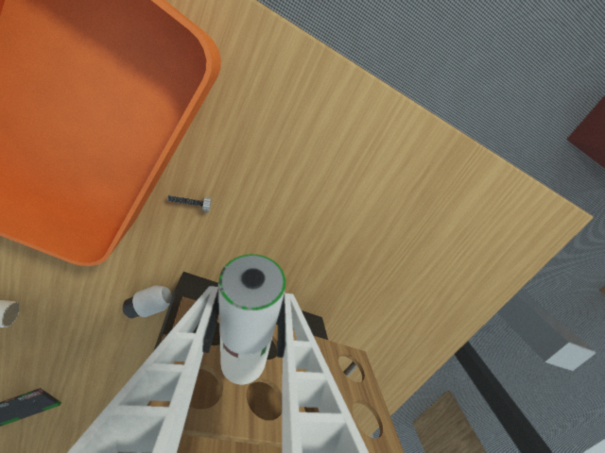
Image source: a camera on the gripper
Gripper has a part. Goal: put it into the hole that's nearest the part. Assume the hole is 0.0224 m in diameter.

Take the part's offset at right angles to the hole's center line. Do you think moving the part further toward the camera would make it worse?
No
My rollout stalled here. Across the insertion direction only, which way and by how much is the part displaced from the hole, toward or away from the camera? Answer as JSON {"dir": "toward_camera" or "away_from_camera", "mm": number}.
{"dir": "away_from_camera", "mm": 5.9}
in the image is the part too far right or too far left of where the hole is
too far right
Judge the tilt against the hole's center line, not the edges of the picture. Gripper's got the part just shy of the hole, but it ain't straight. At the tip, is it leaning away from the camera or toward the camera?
Away
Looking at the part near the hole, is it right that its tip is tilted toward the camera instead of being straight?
No
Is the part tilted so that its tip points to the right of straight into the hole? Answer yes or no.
yes
